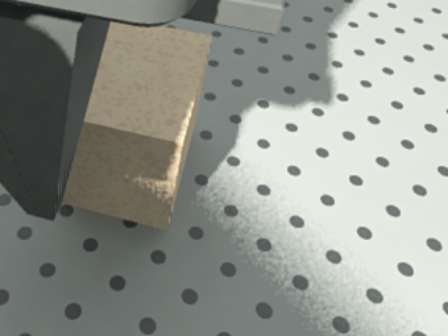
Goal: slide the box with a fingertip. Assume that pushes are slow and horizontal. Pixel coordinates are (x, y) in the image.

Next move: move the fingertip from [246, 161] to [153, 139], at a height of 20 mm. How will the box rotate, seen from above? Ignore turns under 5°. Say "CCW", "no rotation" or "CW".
no rotation
